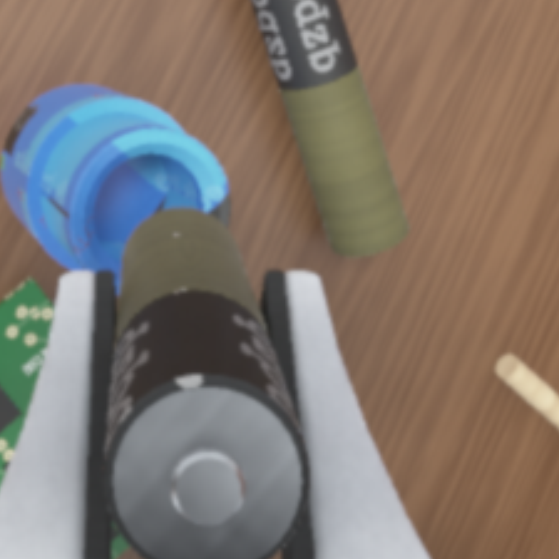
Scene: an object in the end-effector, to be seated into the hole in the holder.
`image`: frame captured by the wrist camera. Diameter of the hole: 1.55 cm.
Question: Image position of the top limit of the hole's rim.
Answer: [153, 155]
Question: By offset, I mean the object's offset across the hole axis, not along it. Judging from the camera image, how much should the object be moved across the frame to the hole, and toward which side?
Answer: 1 mm toward the right
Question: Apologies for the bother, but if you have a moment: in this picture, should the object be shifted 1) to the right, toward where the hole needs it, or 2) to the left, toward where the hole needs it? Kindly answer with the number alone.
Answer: 1
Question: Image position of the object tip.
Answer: [181, 265]
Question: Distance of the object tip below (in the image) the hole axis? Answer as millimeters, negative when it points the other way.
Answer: 3
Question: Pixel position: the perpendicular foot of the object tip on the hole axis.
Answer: [186, 237]
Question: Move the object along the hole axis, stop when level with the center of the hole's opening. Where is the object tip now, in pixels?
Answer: [148, 240]
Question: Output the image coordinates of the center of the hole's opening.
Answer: [153, 214]
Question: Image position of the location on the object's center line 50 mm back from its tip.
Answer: [207, 480]
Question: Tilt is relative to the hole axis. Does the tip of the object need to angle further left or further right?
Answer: Further left
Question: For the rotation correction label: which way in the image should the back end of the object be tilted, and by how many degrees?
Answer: Right, 19°
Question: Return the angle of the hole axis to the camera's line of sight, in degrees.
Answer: 24°
